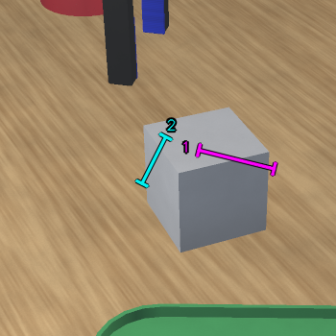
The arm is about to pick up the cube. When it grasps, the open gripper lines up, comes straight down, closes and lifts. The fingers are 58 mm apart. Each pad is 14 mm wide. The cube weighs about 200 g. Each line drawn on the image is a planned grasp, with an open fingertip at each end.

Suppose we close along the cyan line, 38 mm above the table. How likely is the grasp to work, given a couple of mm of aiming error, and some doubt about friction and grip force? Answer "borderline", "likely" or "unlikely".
unlikely
